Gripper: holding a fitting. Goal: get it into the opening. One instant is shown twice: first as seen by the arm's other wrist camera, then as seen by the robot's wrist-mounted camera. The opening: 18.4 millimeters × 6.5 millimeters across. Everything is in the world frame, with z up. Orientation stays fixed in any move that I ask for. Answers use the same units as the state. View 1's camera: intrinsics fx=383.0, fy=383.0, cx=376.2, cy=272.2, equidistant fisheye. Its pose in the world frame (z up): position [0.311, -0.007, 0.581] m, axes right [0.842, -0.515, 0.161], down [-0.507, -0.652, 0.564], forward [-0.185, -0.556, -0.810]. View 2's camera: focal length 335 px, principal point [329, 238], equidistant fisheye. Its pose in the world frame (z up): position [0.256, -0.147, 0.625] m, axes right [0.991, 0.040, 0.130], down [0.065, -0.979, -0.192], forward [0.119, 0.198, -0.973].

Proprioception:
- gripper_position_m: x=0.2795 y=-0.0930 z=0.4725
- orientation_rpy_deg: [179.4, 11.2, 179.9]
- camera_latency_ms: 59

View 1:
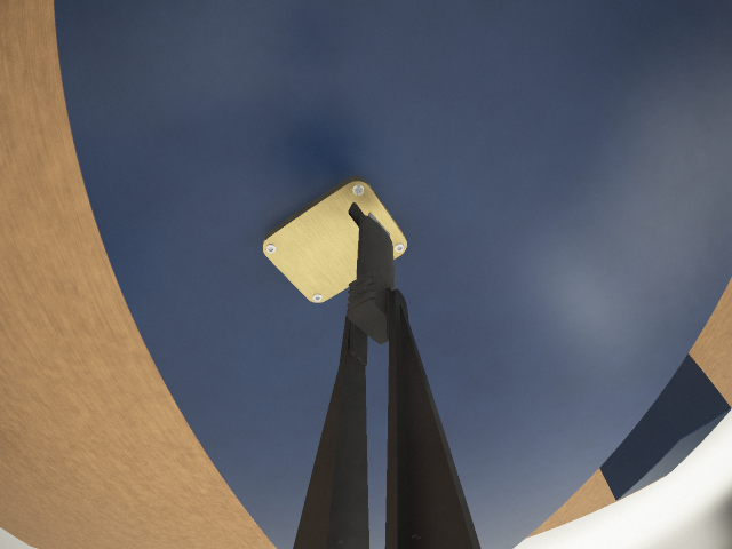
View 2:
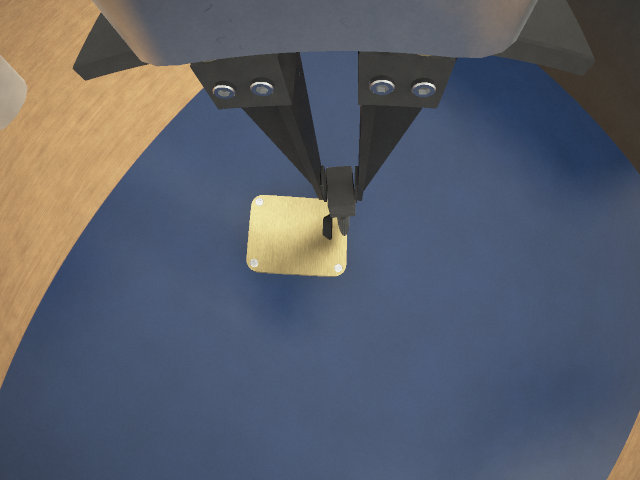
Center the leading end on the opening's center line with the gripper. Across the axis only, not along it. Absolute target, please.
x=0.2717 y=-0.0937 z=0.4725
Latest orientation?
[179.4, 11.2, 179.9]
